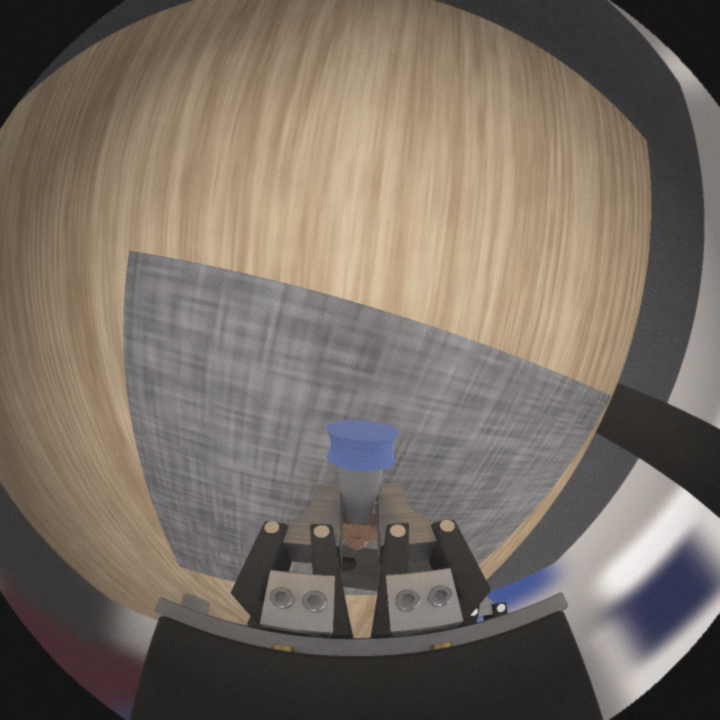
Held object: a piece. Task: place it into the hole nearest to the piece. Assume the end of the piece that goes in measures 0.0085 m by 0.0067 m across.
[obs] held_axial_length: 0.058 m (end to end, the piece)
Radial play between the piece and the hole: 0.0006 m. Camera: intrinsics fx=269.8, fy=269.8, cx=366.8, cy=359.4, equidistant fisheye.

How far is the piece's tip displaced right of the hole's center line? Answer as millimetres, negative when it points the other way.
+5
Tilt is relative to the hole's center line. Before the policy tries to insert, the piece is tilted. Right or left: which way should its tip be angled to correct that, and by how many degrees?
Right, 3.0 degrees
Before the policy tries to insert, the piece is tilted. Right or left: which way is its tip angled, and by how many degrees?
Left, 3.0 degrees
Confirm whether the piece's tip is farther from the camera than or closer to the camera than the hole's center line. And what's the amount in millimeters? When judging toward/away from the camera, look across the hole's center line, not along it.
Closer, 1 mm
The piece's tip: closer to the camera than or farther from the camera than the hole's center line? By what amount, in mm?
Closer, 1 mm
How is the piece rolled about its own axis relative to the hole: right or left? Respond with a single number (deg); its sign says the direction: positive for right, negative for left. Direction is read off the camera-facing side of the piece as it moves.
+3.3
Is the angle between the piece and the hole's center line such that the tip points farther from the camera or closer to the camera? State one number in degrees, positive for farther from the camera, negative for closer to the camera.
-8.8
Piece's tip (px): [356, 542]
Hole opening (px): [346, 561]
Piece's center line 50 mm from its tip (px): [361, 451]
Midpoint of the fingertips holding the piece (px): [359, 496]
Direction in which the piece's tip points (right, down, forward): [-0.05, 0.95, 0.29]
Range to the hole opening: 14.6 cm
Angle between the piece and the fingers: 94.4°
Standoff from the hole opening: 26 mm
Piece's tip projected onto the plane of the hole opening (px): [357, 562]
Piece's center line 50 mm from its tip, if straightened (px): [354, 468]
